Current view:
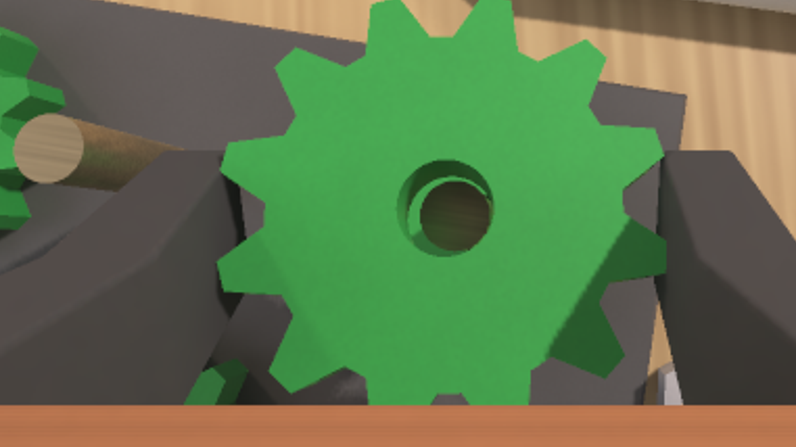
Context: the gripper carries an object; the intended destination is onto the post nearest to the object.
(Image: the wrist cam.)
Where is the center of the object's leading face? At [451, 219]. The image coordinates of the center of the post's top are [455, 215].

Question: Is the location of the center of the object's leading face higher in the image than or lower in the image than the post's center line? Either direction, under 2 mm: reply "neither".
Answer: neither
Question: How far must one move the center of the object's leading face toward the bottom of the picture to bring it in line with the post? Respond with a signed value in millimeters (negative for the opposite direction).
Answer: -0.7
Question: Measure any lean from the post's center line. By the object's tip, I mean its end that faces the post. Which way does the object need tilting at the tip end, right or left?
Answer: Right
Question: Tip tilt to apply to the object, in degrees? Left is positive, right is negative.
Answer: -2°
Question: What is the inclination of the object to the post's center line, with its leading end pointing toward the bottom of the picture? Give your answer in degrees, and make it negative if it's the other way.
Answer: 4
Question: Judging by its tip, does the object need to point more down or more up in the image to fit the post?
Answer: up
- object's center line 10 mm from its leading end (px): [447, 211]
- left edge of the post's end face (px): [419, 215]
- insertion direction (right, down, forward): [0.00, 0.14, 0.99]
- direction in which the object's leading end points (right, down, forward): [-0.04, 0.22, 0.98]
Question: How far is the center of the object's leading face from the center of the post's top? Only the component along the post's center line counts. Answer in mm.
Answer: Unclear when looking along the axis: about 0 to 11 mm. A side view would settle it.
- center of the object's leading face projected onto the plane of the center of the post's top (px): [454, 220]
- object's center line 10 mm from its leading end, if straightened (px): [443, 217]
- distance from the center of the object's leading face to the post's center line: 0.7 mm
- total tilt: 5 degrees
